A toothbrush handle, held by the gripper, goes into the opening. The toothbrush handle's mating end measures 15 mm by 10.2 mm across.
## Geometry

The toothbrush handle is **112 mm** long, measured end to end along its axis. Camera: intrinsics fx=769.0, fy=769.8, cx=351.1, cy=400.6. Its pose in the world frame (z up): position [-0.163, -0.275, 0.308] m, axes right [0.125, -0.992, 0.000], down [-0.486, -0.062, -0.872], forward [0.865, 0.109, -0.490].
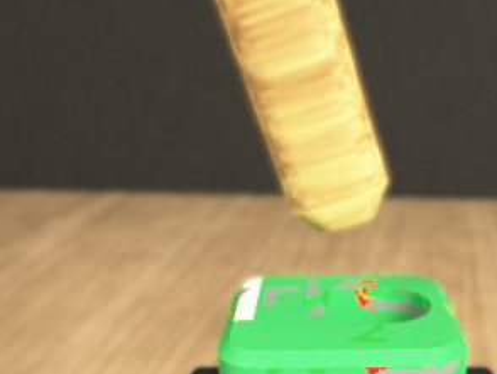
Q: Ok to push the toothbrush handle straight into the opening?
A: Not yet. Tilt the toothbrush handle's rear end 18° right, pivoting on its leading end. Twist it 2° counterclockwise, as seen from its rear end. Move the toothbrush handle 3.2 mm right. Then push it straight in.

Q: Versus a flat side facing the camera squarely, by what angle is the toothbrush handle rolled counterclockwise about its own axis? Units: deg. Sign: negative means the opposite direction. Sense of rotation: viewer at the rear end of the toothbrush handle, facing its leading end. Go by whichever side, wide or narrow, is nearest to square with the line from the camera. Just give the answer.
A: -6

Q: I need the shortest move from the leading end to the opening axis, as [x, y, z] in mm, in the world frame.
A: [0.6, -3.1, 0.0]

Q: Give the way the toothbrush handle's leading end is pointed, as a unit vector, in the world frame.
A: [0.04, -0.30, -0.95]

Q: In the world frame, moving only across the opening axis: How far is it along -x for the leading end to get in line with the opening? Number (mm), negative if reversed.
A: -0.6
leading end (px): (347, 221)
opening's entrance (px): (367, 304)
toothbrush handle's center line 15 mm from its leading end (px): (314, 121)
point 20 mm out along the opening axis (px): (368, 175)
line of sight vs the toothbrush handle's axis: 75°
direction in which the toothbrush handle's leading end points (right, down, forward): [0.30, 0.83, 0.47]
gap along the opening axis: 13.3 mm
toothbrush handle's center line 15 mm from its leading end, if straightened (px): (346, 115)
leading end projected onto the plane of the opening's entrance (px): (347, 305)
